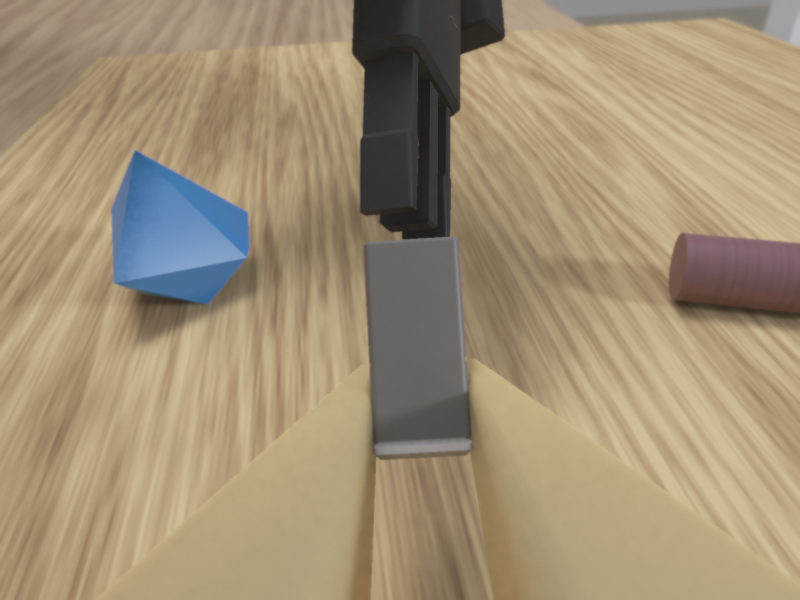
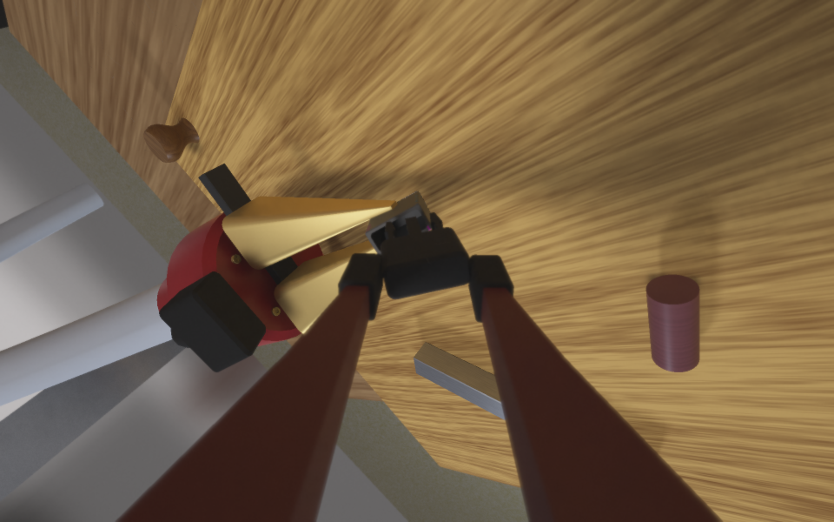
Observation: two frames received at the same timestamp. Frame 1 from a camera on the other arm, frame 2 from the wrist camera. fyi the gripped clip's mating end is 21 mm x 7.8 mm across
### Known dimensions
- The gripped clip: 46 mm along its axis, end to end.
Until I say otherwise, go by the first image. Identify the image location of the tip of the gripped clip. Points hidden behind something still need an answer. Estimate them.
(408,227)

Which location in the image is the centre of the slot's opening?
(411,255)

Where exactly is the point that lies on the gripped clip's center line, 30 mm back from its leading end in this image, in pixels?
(411,46)

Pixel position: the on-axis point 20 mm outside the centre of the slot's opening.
(403,117)

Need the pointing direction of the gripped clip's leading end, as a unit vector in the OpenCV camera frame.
[-0.02, 0.99, -0.17]

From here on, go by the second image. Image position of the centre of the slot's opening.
(398,230)

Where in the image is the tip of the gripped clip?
(412,226)

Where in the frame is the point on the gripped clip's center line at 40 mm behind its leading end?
(425,267)

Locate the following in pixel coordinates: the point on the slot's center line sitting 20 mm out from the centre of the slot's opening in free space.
(396,247)

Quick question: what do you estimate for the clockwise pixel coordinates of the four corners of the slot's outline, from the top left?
(369,234), (417,208), (428,227), (380,252)

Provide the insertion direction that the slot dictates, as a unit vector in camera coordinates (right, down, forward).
[-0.01, -0.36, 0.93]

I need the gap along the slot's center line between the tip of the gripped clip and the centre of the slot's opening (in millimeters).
5.3 mm

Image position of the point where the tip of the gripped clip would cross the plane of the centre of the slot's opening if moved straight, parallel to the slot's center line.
(412,222)

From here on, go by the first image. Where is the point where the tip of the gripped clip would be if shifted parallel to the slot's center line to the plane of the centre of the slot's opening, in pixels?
(410,262)

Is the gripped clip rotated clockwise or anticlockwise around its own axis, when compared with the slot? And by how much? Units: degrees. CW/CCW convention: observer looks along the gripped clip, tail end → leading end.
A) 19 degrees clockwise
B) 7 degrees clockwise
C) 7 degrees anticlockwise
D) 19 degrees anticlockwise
A

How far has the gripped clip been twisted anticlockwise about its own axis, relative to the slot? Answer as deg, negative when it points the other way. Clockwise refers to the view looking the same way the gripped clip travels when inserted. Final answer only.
-19

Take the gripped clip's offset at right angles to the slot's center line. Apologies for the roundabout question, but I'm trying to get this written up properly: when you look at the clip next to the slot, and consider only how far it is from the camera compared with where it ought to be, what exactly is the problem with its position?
It's too far from the camera

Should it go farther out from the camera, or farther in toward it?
Farther in toward the camera, 6.3 mm.

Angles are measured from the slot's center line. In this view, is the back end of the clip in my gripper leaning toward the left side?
No

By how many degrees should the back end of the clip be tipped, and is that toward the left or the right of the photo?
4°, toward the left.

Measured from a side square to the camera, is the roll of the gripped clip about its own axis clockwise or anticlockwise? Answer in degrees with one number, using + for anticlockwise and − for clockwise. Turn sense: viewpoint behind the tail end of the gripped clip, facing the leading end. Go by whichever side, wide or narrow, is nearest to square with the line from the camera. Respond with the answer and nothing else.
-20

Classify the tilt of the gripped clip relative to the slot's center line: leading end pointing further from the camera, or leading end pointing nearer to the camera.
nearer

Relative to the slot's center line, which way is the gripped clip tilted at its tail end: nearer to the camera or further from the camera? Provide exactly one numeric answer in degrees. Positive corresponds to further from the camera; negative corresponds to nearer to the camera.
4

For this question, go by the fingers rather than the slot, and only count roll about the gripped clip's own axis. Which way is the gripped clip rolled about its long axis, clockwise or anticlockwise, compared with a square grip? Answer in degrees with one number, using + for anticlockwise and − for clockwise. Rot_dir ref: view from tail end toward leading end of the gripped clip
11

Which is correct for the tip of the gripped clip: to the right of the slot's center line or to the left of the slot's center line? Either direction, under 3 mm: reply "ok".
ok

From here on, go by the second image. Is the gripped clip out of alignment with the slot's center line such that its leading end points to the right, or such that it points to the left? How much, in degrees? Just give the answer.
left, 6 degrees

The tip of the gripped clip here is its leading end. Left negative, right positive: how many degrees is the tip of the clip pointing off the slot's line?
-6°
